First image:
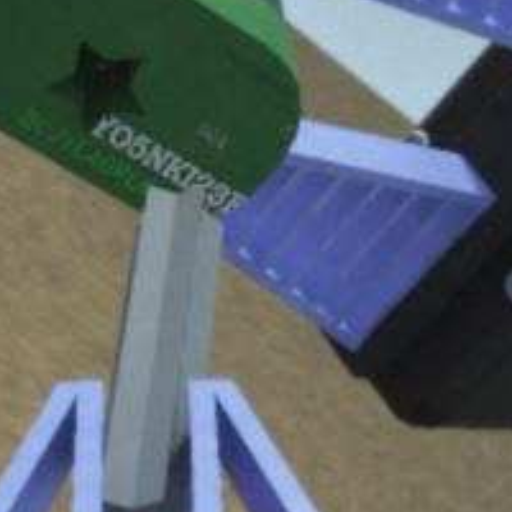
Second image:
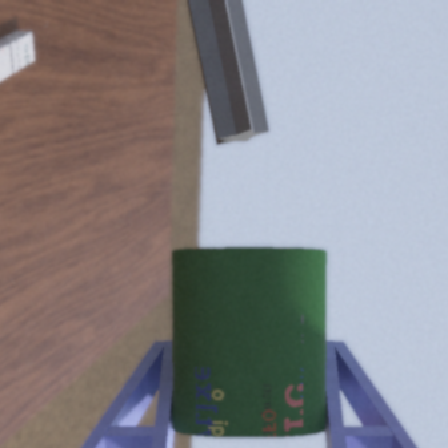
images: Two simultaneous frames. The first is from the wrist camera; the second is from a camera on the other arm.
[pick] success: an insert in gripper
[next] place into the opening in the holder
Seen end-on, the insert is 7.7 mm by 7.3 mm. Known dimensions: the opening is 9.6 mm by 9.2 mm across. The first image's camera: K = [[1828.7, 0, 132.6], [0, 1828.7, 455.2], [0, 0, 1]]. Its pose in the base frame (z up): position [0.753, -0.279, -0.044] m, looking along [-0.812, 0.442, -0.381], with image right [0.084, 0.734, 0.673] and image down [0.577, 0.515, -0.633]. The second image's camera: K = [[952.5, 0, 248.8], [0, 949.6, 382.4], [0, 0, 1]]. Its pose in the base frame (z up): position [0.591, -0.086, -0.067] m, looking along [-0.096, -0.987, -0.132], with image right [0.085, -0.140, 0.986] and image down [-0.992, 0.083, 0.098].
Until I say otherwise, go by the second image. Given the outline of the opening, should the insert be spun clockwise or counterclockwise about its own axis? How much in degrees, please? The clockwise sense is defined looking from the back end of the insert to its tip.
22° clockwise
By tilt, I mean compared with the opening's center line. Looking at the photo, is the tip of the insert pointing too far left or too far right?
It's pointing too far right.
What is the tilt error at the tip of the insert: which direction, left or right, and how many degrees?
Right, 12°
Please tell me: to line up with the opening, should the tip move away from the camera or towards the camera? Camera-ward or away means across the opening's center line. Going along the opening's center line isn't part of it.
Away
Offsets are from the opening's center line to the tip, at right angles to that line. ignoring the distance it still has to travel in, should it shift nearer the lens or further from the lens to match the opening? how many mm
further from the lens, 7.9 mm
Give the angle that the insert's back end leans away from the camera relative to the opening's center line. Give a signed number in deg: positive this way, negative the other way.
1
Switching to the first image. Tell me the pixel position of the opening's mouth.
[100, 87]
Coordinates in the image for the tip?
[179, 214]
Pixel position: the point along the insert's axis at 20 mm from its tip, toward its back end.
[155, 378]
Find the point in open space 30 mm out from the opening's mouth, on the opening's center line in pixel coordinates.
[104, 266]
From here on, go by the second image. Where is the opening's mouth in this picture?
[239, 254]
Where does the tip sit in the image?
[240, 137]
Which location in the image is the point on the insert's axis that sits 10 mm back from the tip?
[225, 64]
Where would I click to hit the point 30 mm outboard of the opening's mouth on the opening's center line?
[239, 43]
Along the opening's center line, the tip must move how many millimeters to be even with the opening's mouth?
15.4 mm
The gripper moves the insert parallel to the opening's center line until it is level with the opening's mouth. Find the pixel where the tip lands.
[240, 251]
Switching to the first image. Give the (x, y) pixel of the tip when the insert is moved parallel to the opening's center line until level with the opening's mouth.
[171, 127]
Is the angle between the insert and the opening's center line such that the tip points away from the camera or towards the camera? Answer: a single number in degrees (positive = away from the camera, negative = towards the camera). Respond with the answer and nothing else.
-9
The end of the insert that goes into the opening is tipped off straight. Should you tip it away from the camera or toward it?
away
